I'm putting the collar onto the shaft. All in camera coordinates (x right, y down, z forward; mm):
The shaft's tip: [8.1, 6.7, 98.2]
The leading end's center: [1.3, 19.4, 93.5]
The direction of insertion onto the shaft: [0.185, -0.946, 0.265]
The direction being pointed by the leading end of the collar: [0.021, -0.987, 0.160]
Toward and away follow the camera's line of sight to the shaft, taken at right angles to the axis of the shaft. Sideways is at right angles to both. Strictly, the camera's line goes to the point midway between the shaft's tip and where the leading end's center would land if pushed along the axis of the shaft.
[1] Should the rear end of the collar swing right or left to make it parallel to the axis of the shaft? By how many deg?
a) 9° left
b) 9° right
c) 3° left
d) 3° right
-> a
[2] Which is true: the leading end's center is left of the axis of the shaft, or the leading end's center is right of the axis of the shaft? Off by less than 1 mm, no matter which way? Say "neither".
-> Left
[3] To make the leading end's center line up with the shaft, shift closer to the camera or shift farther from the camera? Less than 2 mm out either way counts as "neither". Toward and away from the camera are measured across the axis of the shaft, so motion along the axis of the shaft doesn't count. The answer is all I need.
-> neither
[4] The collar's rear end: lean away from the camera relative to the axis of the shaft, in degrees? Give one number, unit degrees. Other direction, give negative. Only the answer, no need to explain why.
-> 7
